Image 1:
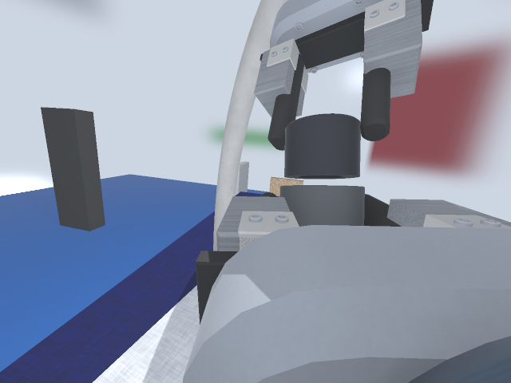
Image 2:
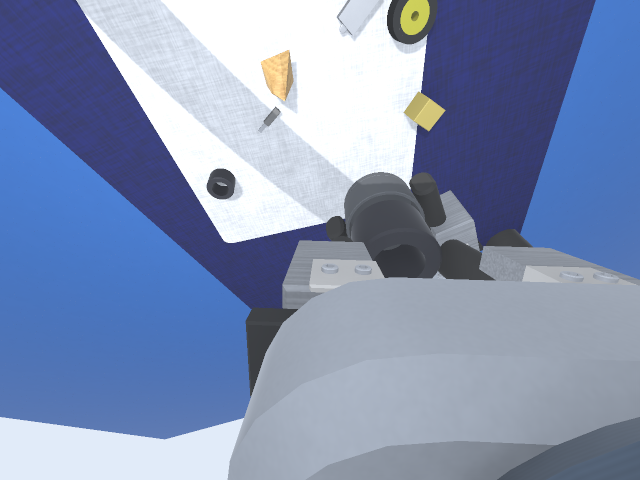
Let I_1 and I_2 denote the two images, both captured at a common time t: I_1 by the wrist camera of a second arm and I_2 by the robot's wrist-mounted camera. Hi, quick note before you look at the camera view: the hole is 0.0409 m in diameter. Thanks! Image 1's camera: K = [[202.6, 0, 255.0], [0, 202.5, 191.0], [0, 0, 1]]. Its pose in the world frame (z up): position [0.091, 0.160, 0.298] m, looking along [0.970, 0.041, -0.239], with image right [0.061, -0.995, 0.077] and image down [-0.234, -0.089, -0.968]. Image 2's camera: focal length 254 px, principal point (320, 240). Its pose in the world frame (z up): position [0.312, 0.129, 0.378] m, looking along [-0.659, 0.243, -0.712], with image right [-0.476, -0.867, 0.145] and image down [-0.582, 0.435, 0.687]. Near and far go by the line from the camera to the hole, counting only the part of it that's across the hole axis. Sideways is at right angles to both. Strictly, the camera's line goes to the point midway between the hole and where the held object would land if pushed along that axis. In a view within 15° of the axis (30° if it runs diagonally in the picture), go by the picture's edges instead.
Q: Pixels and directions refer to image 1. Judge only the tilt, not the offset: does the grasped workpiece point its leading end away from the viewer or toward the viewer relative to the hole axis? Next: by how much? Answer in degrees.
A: 0 degrees
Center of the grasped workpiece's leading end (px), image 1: (320, 177)
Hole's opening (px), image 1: (319, 186)
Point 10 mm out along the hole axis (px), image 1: (320, 168)
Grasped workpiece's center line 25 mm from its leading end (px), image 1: (320, 132)
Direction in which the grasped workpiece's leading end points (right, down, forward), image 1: [-0.02, 1.00, 0.00]
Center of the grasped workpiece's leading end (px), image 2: (386, 232)
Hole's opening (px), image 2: (385, 227)
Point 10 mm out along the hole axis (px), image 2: (388, 237)
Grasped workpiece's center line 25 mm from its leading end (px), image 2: (396, 261)
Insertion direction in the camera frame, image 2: [0.03, -0.56, 0.83]
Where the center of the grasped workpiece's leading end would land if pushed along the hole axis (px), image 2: (385, 227)
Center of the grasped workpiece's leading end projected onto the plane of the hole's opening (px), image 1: (319, 186)

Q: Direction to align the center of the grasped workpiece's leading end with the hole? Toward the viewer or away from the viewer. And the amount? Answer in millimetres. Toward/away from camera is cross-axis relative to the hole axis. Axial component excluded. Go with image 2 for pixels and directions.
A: 0 mm
